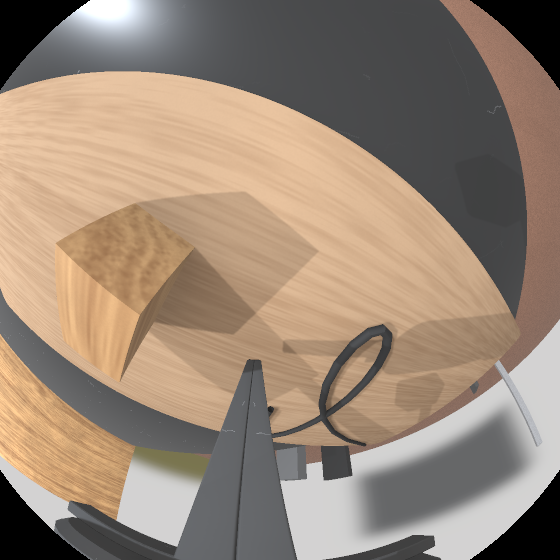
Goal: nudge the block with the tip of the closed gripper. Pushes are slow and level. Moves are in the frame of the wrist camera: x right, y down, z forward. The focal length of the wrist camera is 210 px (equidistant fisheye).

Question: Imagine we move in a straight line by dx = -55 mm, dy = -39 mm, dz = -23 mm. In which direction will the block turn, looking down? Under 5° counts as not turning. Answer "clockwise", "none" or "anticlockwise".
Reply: none

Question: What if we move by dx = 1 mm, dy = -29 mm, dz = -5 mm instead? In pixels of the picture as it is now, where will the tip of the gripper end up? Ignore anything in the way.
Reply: (254, 311)
